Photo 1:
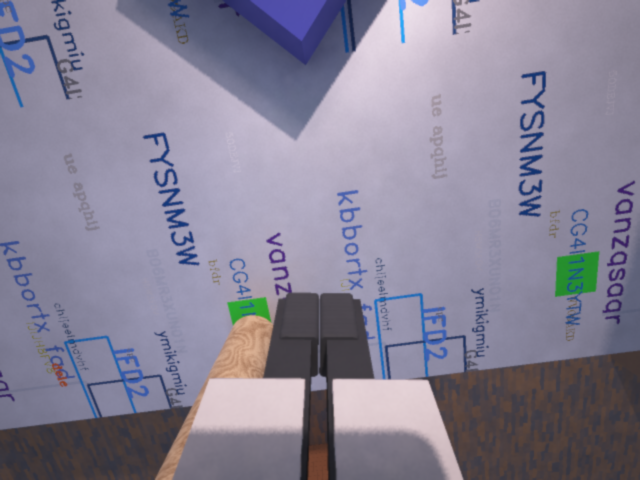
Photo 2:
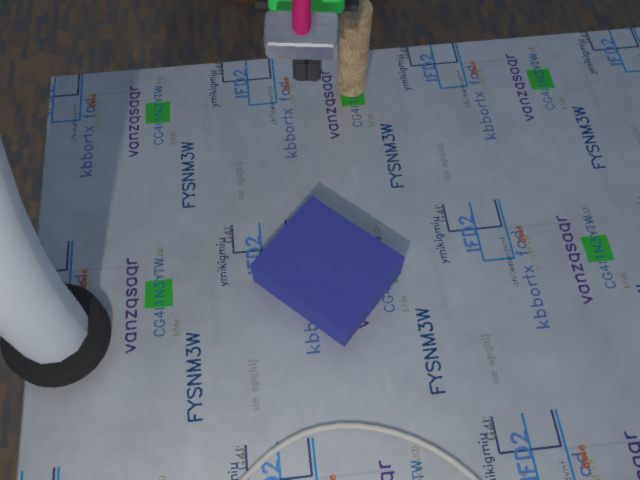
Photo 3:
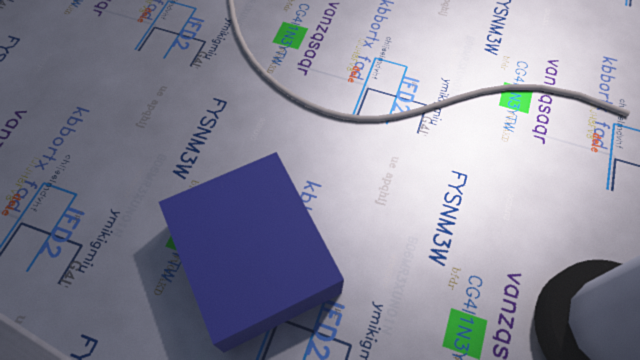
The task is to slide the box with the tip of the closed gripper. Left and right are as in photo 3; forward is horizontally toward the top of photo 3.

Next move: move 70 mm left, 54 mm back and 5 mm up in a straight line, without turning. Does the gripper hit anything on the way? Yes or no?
Yes
